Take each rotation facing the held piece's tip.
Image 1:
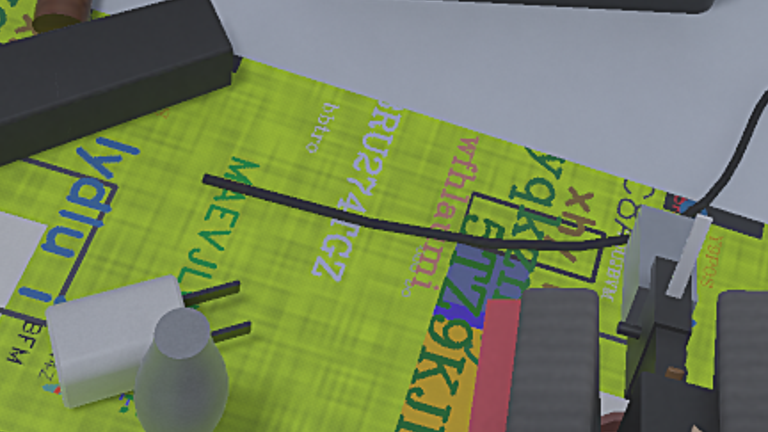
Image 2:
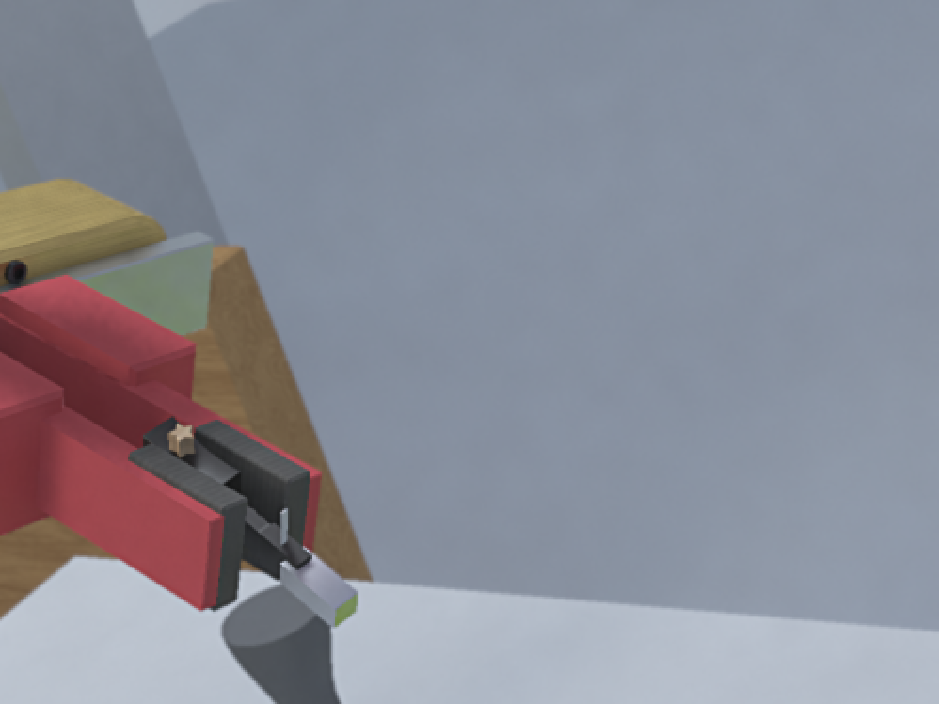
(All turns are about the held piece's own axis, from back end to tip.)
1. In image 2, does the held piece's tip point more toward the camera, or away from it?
toward

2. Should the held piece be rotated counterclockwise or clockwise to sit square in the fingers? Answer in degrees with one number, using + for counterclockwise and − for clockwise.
-17
